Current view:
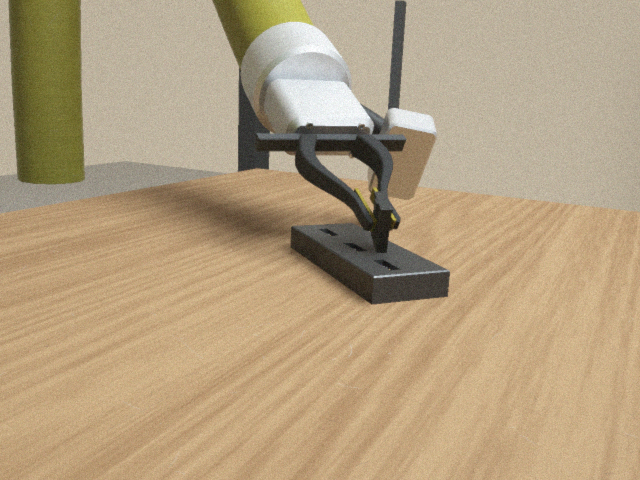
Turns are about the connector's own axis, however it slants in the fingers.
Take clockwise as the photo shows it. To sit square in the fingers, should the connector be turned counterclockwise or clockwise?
counterclockwise
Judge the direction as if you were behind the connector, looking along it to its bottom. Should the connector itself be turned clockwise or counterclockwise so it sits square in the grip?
counterclockwise
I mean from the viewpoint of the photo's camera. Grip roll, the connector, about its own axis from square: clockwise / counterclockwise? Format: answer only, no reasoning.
clockwise
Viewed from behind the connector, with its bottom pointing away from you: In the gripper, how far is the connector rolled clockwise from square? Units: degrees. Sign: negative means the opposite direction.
+15
